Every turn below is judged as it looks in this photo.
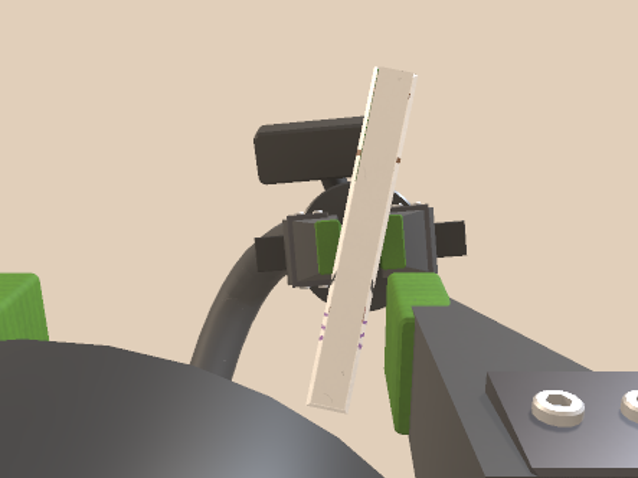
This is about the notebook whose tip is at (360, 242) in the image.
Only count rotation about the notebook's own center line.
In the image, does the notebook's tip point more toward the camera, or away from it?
toward
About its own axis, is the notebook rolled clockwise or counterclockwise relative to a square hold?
clockwise
